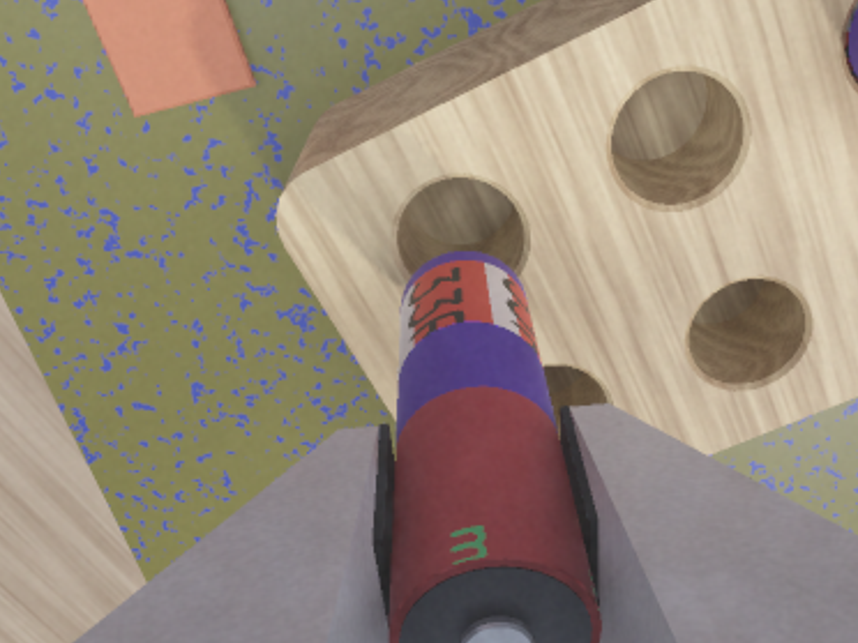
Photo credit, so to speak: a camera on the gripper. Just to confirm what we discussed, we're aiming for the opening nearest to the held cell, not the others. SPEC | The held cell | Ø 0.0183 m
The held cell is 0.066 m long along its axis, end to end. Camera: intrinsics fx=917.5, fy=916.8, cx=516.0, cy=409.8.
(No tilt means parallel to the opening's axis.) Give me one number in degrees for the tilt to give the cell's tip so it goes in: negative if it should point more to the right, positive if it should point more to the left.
-2°
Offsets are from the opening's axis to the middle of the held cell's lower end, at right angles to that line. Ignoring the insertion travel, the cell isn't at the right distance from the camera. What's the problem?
It's too far from the camera.
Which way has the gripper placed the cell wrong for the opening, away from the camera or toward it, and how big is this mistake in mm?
Away from the camera, 5.4 mm.
